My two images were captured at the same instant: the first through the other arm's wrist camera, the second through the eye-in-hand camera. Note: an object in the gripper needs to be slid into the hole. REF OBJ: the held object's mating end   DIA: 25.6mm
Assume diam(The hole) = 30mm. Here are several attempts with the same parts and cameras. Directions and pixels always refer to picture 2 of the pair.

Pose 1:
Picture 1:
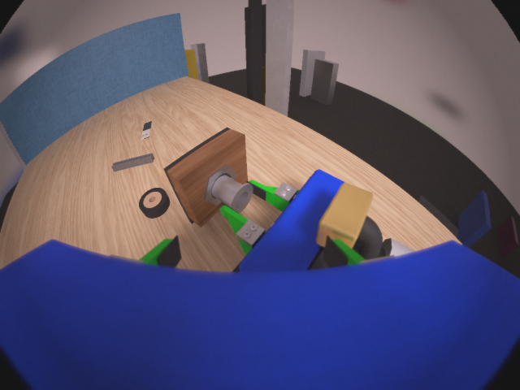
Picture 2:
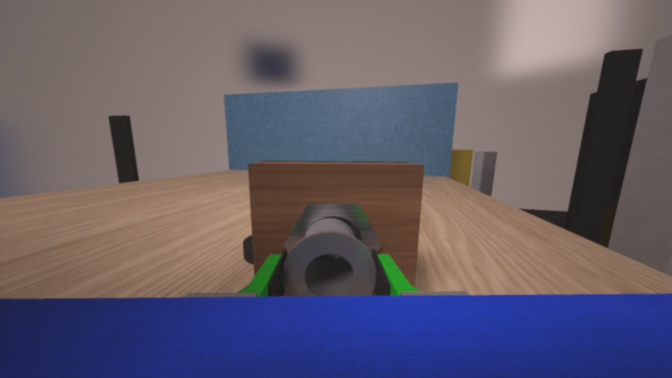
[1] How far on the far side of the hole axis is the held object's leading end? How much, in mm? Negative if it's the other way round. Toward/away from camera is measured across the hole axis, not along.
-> -1.5
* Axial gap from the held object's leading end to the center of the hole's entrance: 0.4 mm

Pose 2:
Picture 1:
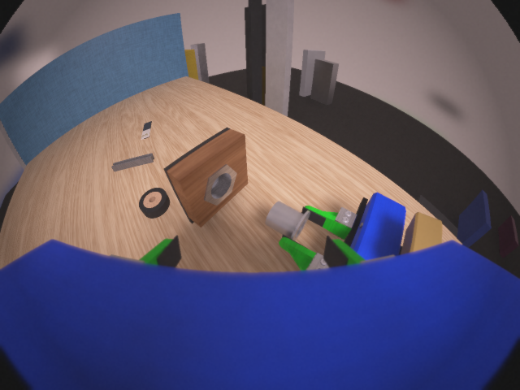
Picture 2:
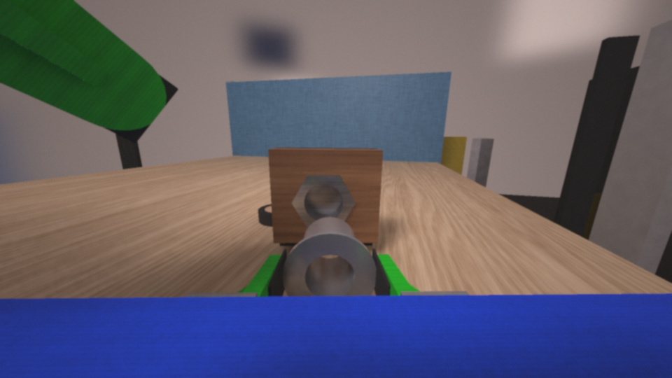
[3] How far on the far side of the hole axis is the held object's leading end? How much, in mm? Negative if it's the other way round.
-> +0.7
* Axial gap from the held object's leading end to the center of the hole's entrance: 61.8 mm

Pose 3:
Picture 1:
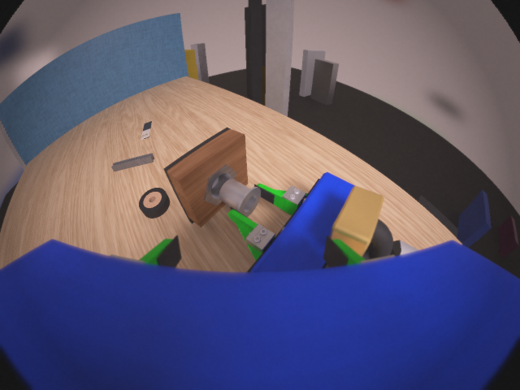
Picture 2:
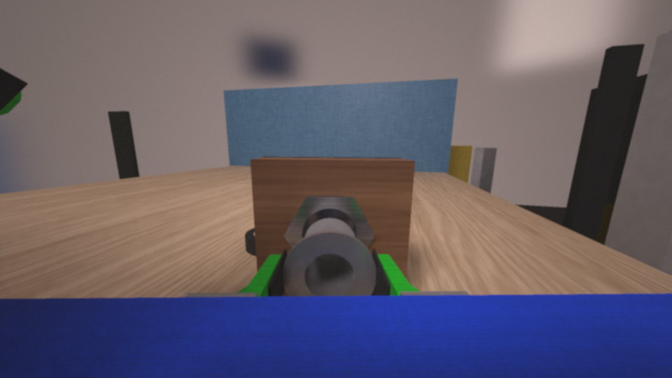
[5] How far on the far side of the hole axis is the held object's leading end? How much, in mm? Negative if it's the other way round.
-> 0.0
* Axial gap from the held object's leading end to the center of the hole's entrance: 9.1 mm

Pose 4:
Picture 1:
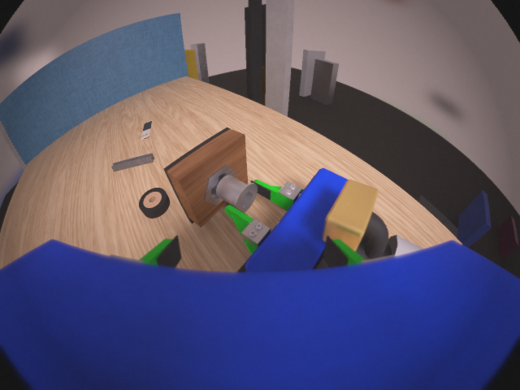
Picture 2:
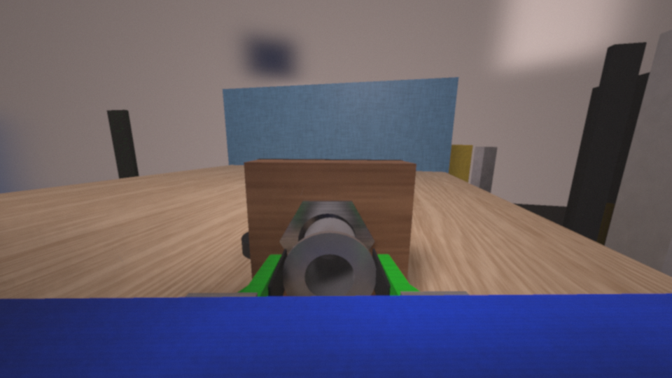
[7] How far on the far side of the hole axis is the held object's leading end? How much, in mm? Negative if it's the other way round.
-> -1.3
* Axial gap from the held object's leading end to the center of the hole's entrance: 3.8 mm

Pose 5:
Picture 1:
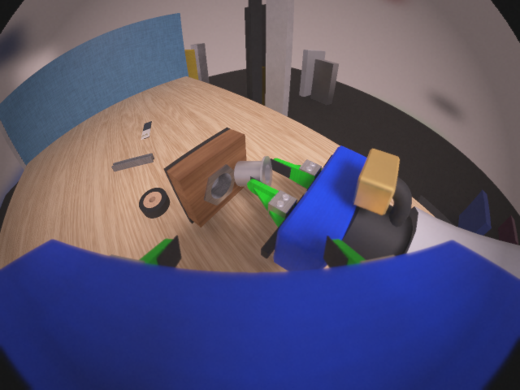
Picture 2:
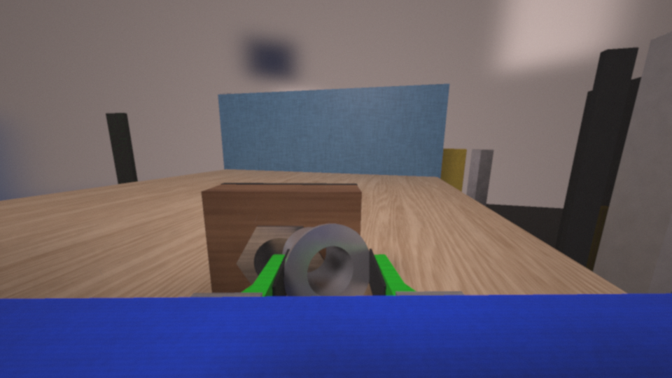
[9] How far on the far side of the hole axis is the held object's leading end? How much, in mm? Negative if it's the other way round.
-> -16.7
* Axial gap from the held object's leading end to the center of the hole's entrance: 12.3 mm

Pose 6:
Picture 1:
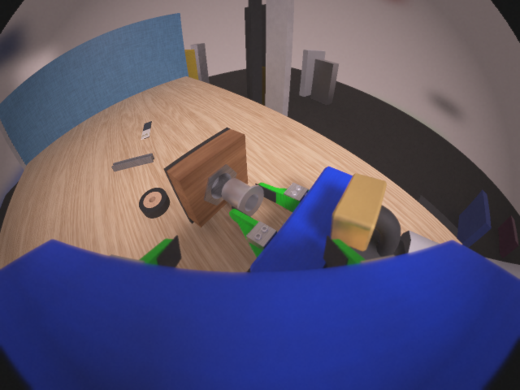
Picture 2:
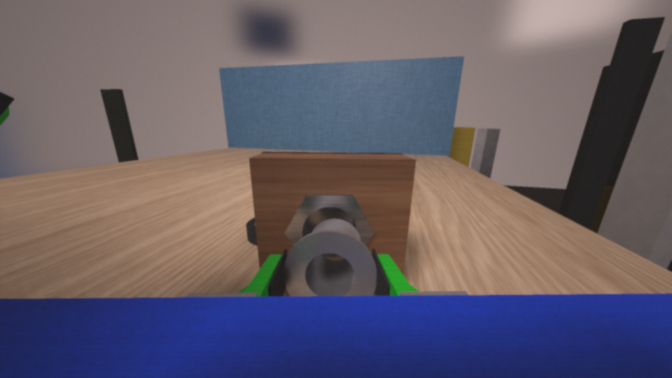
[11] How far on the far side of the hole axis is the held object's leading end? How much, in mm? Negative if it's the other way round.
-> +0.2
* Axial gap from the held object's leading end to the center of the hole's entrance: 11.3 mm
